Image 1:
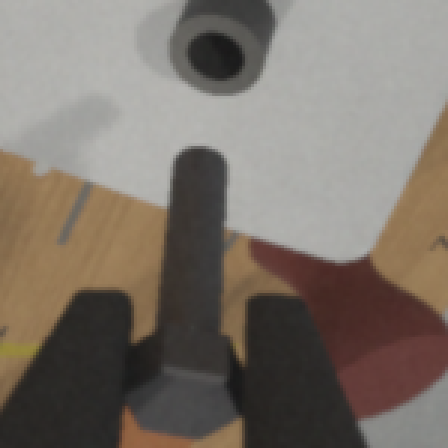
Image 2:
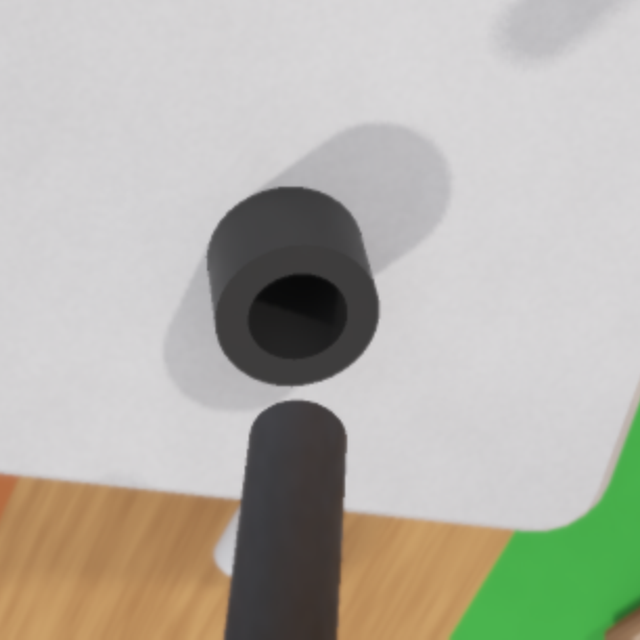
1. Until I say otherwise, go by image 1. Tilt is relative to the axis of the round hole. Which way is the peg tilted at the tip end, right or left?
Left

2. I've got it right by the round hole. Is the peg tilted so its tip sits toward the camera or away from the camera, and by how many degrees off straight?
Tip away from the camera, 4°

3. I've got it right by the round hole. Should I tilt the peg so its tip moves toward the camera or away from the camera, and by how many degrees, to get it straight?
Tip toward the camera, 4°

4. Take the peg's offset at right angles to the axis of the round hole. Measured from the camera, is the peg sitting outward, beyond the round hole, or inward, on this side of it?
Outward

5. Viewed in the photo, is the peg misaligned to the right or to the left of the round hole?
Right

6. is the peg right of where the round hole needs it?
yes
